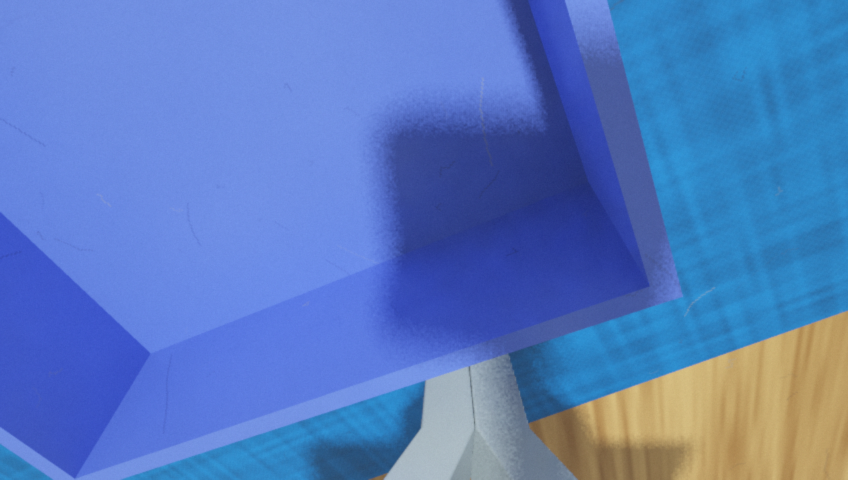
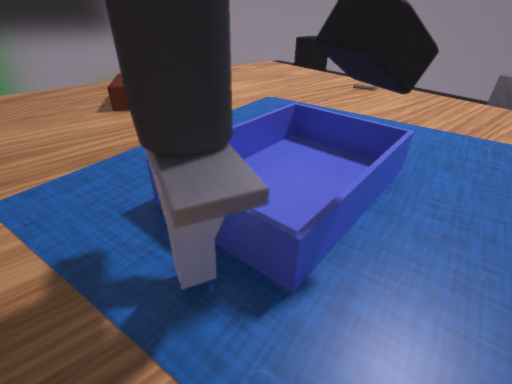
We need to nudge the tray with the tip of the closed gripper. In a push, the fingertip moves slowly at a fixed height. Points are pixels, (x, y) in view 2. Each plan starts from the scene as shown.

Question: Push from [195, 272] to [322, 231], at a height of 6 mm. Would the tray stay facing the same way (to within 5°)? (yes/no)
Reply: no

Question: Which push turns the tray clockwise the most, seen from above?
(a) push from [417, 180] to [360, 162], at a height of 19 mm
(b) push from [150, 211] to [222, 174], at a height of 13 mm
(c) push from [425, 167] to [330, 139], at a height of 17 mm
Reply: (b)

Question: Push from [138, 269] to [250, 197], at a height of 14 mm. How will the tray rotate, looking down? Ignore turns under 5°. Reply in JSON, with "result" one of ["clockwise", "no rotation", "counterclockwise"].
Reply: {"result": "no rotation"}

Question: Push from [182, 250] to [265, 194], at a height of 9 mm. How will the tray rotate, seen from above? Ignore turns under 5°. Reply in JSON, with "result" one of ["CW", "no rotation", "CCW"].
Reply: {"result": "no rotation"}

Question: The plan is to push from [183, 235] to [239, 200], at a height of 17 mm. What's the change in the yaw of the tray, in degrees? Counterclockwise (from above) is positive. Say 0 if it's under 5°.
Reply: 0

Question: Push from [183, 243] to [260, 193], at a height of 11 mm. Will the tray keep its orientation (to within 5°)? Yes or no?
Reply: Yes
